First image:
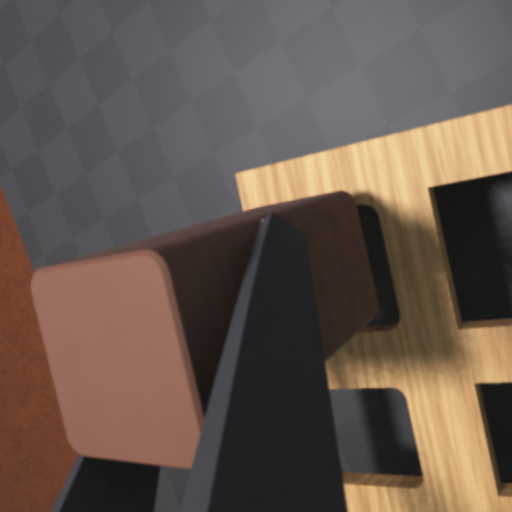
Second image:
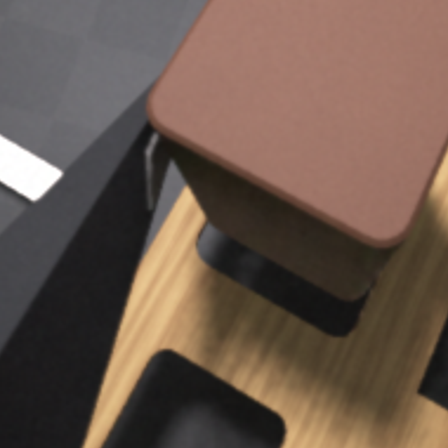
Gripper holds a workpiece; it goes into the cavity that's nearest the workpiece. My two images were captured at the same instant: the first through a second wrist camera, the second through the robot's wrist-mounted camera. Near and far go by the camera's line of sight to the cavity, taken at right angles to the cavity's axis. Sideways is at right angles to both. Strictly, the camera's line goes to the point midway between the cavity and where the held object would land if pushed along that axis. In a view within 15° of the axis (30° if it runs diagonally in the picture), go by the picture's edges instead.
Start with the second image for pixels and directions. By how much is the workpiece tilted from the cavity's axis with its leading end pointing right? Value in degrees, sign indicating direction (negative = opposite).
4.3
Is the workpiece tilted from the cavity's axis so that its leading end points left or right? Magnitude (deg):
right, 4.3 deg
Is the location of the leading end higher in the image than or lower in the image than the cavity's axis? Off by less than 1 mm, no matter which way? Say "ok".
higher
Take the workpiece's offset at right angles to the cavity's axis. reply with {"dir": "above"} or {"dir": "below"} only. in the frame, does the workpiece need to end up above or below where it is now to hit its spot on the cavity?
{"dir": "below"}
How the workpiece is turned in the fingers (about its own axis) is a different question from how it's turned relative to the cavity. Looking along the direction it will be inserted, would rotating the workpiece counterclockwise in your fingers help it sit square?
Yes
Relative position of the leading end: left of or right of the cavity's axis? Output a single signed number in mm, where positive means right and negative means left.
1.6
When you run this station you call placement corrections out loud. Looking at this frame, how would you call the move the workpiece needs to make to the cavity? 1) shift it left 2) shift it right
1
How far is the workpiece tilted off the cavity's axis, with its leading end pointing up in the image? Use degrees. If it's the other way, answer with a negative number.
-0.7
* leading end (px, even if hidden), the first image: (311, 260)
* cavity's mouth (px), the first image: (331, 273)
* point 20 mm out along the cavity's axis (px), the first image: (306, 288)
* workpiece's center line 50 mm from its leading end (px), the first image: (216, 309)
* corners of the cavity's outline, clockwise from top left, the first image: (265, 222), (375, 201), (403, 329), (290, 338)
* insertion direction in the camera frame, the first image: [0.43, -0.10, 0.90]
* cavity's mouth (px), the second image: (308, 216)
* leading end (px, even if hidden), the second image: (317, 181)
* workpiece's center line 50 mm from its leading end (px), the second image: (322, 122)
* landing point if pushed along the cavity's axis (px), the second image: (314, 188)
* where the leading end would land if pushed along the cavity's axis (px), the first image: (322, 255)
